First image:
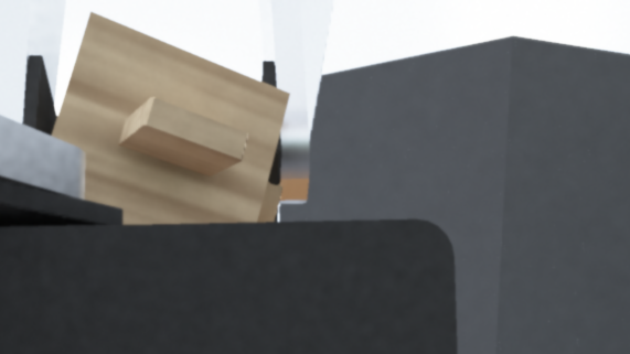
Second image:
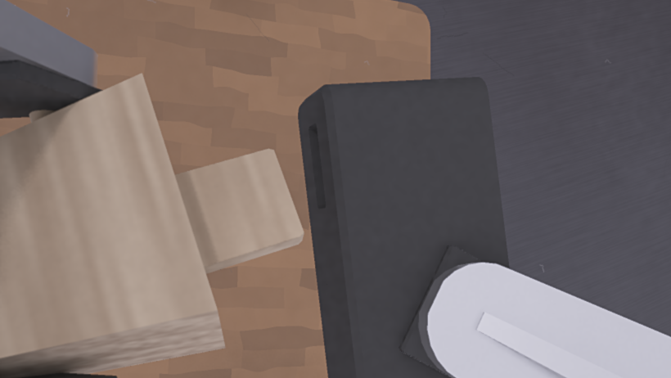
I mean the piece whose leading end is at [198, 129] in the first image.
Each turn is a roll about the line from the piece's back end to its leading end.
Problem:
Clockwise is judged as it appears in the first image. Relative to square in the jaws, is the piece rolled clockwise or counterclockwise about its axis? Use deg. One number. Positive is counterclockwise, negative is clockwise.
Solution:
-17
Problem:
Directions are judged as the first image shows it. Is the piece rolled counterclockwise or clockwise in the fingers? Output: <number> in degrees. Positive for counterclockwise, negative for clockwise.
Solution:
-17
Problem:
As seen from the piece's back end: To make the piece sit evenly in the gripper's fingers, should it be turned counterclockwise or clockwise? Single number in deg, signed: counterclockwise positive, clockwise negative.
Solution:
-17
